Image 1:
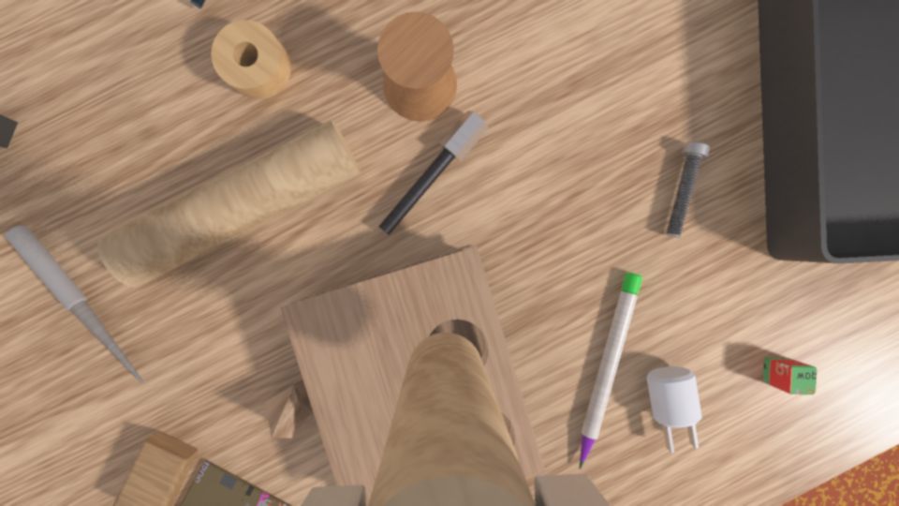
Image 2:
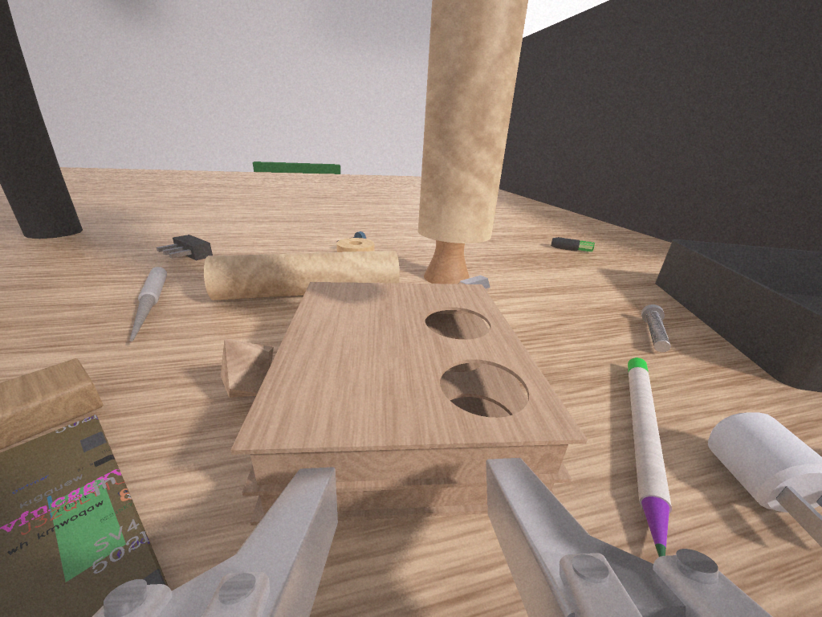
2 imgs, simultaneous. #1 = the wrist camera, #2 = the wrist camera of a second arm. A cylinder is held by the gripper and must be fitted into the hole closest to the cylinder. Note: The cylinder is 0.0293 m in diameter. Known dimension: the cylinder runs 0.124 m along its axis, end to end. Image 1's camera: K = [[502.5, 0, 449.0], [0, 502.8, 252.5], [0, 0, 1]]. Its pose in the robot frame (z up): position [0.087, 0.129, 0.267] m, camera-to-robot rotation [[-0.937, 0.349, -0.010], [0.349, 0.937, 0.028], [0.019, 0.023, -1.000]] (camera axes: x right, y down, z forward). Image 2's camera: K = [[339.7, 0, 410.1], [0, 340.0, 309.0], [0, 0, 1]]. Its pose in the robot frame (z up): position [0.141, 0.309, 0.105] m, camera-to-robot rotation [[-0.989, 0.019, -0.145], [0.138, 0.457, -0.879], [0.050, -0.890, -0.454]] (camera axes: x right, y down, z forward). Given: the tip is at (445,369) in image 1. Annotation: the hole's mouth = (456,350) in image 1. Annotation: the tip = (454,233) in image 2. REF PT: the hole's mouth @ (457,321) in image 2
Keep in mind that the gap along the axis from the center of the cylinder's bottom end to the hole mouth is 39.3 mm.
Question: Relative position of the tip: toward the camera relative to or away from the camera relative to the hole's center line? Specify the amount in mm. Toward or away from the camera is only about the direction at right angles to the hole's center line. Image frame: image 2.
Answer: away, 1.3 mm
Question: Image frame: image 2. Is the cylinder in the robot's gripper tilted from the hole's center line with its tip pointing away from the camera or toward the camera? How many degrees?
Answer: toward, 1°
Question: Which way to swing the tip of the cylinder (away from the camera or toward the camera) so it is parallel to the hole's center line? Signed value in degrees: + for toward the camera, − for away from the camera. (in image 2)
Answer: -1
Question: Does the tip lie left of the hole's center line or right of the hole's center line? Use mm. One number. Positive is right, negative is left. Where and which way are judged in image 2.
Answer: -5.8
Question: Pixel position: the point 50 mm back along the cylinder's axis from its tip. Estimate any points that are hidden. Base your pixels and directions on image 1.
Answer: (446,411)
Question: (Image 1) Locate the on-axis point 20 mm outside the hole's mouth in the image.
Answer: (458,360)
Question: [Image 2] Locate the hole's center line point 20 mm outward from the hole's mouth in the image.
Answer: (462,280)
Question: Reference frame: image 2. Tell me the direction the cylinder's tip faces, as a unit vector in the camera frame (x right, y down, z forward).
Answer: [-0.05, 0.90, 0.44]
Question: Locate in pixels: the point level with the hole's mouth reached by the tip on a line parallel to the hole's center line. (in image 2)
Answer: (444,319)
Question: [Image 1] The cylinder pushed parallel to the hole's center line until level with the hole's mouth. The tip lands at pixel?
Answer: (444,348)
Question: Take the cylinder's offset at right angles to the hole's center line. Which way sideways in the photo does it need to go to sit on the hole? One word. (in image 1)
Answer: right
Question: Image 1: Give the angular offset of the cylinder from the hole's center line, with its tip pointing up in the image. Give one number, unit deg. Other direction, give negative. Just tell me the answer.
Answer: -1
